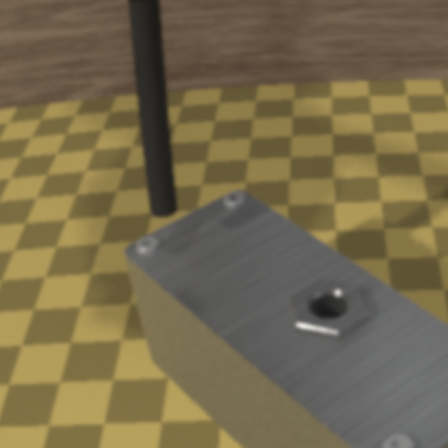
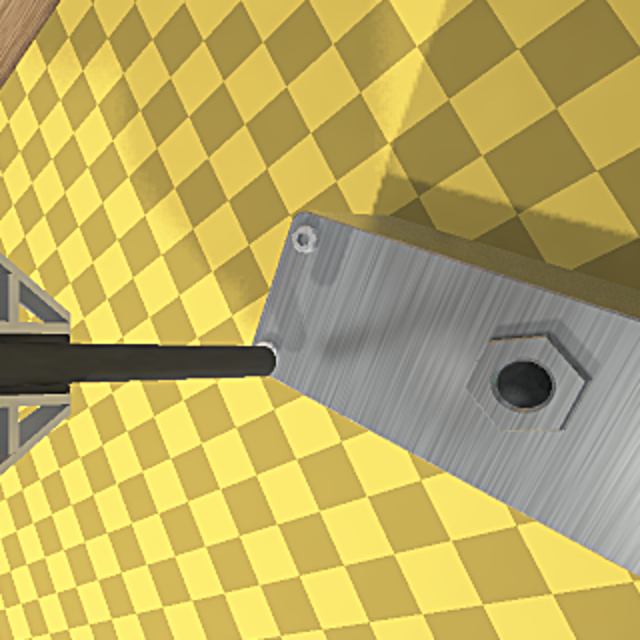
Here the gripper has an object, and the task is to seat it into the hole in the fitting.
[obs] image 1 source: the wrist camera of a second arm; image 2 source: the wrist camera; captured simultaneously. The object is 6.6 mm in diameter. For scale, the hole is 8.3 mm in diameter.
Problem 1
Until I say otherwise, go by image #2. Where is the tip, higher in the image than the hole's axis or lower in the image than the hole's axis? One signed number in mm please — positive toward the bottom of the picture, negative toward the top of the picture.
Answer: -15.3
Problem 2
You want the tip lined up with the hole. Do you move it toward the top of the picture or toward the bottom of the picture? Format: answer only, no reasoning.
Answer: Down
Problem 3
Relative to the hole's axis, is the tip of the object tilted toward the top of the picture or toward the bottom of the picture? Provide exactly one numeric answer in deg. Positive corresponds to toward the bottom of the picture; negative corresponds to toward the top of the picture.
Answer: 5.3
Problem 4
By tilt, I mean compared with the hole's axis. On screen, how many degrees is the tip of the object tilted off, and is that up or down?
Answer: 5.3°, down
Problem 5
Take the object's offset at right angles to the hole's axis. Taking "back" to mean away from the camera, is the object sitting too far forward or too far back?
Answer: too far back
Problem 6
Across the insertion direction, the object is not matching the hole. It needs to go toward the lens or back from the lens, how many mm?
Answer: Toward the lens, 41.8 mm.
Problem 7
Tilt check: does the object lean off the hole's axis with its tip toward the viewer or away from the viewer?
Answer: Away
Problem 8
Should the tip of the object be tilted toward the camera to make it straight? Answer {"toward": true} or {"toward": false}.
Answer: {"toward": true}
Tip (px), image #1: (163,210)
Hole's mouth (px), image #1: (329,304)
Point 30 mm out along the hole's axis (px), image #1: (323,189)
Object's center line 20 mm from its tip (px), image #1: (155,133)
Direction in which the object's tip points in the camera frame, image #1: [-0.05, 0.76, 0.65]
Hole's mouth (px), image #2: (522,384)
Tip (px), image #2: (262,361)
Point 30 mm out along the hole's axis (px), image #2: (447,410)
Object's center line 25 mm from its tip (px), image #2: (184,362)
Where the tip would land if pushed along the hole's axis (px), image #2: (292,356)
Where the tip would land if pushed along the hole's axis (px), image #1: (171,248)
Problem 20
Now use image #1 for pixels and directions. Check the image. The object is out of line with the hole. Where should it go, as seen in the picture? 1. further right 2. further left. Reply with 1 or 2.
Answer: 1
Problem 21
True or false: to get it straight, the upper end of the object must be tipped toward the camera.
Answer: True
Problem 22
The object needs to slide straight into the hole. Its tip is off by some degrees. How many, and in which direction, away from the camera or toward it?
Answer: 4.5 degrees, toward the camera.
